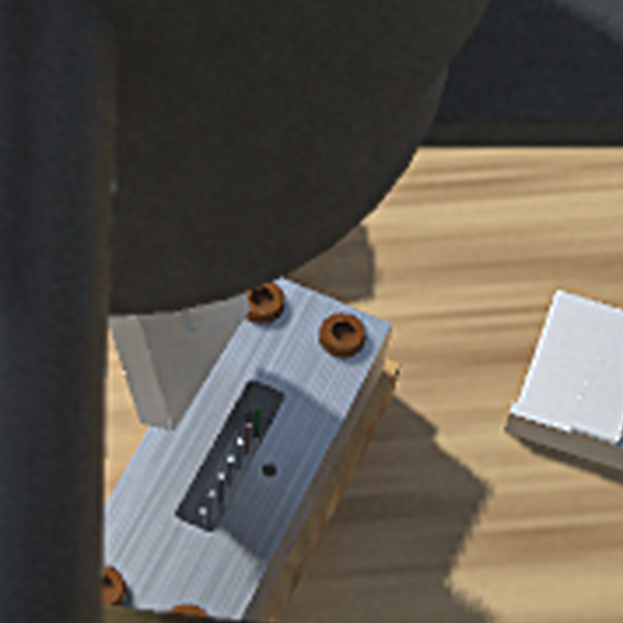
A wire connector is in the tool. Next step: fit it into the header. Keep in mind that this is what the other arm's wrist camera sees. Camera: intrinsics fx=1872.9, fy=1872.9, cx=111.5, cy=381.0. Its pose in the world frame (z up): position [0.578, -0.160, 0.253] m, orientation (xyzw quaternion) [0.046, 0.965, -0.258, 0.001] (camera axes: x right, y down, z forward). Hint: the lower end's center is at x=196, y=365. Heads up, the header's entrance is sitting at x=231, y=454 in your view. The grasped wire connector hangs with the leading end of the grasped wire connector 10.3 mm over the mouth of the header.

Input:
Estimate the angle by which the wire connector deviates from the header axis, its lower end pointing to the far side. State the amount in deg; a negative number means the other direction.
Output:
-13.4
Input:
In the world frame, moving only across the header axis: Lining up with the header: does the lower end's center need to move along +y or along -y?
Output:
+y
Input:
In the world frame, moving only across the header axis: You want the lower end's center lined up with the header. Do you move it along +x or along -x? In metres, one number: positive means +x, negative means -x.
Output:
-0.0041
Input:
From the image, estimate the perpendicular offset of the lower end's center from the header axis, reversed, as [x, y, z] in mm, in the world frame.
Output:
[-4.1, 8.7, 0.0]
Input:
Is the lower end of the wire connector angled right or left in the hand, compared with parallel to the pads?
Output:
right
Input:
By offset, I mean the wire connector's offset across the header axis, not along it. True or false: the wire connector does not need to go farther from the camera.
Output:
True
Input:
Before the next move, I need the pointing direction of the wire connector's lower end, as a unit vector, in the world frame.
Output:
[-0.18, 0.26, -0.95]
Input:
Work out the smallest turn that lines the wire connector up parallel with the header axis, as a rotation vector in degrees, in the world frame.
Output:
[-15, -10, 0]
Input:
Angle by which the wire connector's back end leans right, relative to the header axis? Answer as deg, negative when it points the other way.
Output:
-12.4
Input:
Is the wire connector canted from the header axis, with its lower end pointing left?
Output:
no
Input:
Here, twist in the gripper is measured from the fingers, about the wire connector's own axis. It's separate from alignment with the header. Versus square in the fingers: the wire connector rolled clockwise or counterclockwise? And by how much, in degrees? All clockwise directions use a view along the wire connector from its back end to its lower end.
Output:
clockwise, 23.5 deg
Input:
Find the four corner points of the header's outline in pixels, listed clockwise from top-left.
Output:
x=249, y=377, x=287, y=393, x=212, y=534, x=172, y=516
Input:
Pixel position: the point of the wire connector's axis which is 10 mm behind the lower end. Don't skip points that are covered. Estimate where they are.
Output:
x=181, y=314
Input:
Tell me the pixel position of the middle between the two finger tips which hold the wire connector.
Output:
x=171, y=268
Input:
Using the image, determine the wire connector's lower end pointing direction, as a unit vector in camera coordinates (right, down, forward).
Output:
[0.23, 0.68, 0.70]
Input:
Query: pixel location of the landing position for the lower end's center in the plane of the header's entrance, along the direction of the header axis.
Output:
x=195, y=402
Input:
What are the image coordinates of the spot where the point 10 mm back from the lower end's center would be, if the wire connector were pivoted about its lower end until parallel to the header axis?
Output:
x=197, y=327
